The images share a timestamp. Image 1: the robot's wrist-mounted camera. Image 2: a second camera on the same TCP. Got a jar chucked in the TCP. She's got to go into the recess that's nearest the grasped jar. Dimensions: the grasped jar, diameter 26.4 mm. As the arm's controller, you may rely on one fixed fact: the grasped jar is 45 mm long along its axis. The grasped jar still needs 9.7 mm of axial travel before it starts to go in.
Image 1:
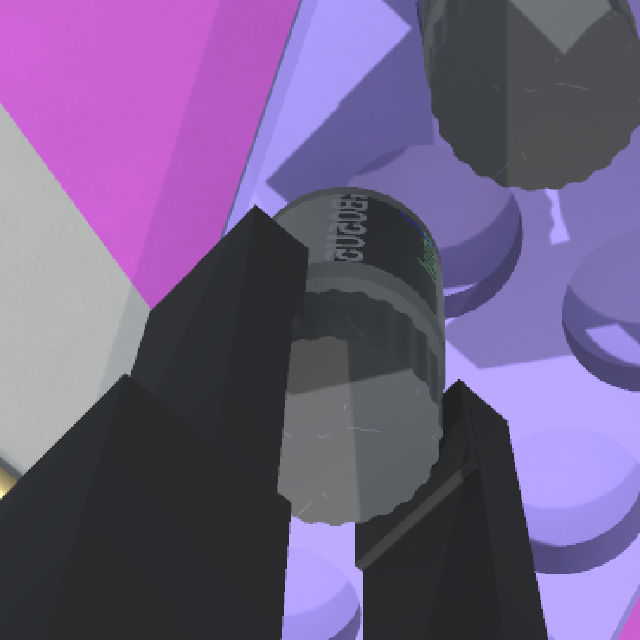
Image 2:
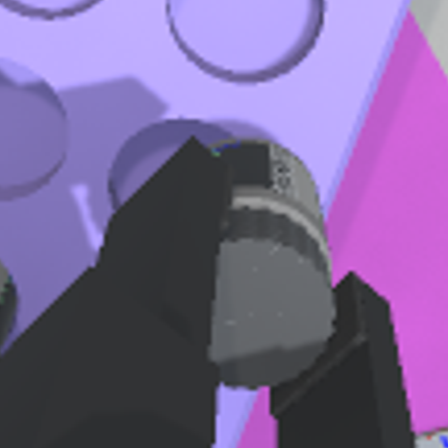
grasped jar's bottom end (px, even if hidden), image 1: (347, 268)
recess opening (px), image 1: (427, 235)
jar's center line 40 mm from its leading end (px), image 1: (334, 412)
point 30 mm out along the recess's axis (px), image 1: (429, 329)
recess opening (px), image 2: (184, 188)
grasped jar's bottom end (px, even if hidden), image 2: (245, 202)
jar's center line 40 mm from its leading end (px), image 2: (248, 301)
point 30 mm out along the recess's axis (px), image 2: (178, 254)
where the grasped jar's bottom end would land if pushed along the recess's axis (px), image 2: (244, 182)
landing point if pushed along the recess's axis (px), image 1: (350, 240)
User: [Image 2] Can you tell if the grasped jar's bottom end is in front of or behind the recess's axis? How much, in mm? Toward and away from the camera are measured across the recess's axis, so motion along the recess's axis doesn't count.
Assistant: in front, 1.6 mm
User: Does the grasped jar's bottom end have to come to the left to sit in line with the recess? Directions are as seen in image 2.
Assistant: yes
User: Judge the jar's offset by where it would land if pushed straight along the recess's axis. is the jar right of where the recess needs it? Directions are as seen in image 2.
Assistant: yes
